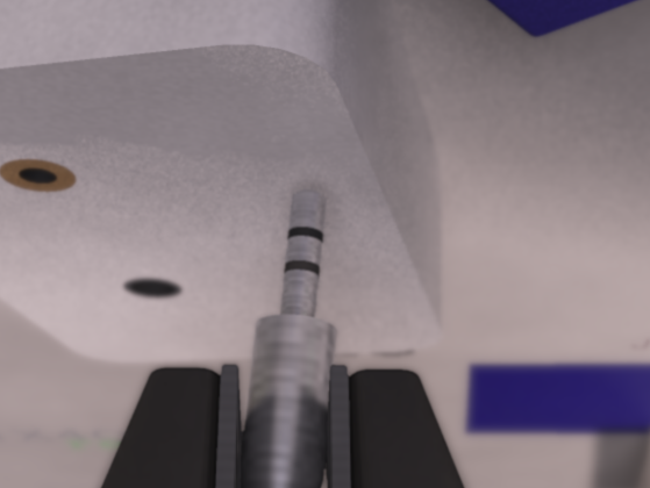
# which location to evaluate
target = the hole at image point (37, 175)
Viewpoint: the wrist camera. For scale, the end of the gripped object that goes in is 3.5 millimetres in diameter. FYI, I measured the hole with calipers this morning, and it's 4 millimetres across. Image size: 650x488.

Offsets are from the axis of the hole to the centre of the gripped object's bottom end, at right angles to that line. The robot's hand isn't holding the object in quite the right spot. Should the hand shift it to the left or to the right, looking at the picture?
It should shift it to the left.
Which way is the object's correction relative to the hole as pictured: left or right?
Left
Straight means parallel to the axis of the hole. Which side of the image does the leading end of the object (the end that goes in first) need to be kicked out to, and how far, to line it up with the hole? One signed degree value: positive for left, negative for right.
4°
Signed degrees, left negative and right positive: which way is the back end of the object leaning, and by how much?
-4°
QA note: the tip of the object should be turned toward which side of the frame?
Left
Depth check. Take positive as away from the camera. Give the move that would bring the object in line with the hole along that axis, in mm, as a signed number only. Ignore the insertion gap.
+9.0
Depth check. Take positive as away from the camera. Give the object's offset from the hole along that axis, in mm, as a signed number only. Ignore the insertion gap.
-9.0
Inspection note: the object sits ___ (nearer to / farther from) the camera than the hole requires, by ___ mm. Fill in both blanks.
Nearer to, 9.0 mm
